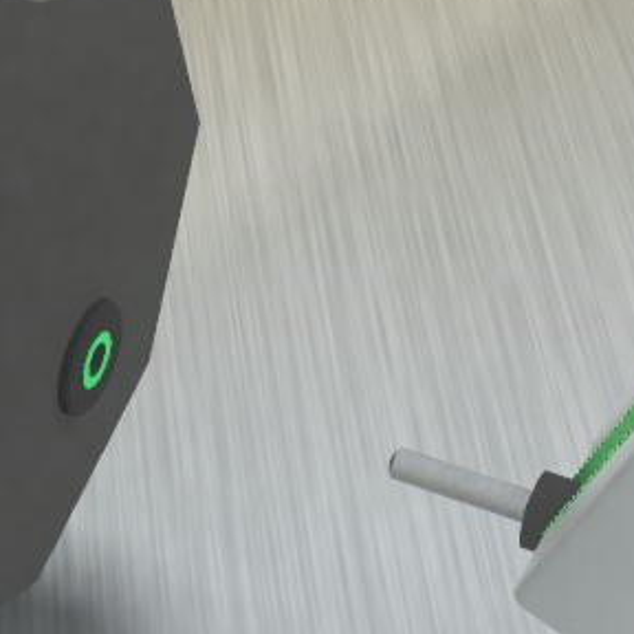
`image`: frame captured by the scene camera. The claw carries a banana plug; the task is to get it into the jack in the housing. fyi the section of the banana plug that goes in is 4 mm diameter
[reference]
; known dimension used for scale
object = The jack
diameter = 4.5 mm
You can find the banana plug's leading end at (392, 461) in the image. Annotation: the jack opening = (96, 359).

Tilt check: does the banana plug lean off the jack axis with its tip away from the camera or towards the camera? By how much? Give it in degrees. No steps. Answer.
0°

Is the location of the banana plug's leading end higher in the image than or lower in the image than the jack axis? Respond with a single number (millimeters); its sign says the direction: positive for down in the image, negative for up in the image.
0.2
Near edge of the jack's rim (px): (90, 357)
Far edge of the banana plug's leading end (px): (395, 462)
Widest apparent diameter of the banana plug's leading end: 23 px
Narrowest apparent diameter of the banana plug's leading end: 5 px
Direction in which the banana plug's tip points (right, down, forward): [-0.93, -0.29, 0.22]
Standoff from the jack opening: 39.3 mm
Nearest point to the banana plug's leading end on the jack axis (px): (393, 459)
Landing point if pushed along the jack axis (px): (95, 361)
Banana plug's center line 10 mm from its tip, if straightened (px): (470, 487)
